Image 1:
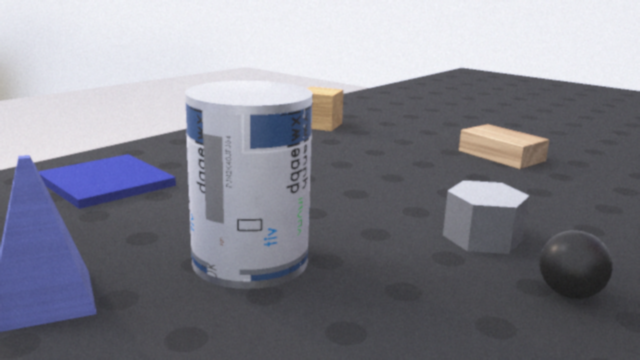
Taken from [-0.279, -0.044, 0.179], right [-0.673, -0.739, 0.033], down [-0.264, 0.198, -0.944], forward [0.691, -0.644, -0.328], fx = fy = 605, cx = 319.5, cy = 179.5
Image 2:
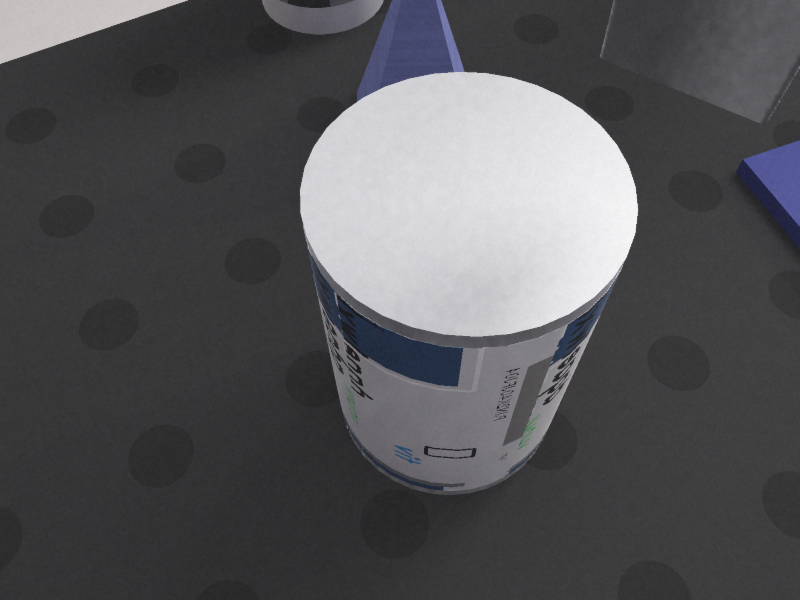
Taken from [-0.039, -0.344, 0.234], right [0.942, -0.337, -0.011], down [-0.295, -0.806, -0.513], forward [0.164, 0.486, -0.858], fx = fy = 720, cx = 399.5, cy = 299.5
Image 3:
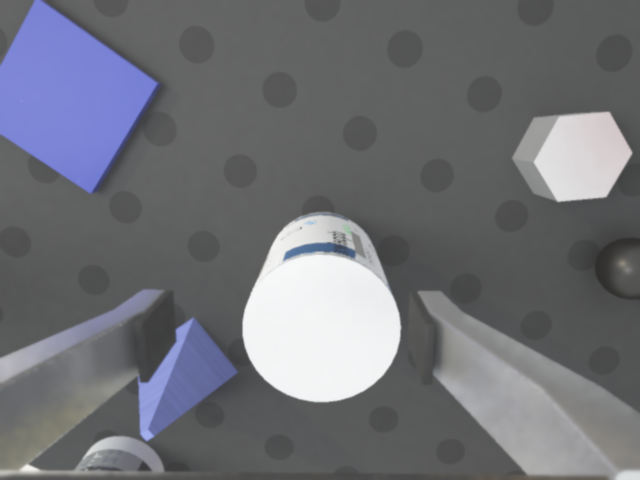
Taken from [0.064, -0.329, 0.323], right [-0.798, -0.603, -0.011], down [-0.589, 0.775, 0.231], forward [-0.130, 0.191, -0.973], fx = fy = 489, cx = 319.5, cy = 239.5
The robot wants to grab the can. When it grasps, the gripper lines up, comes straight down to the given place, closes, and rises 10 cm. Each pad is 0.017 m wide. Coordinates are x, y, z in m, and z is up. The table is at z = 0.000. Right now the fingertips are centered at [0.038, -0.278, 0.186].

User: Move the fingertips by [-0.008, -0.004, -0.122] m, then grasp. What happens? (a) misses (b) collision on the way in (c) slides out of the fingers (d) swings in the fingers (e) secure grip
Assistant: c
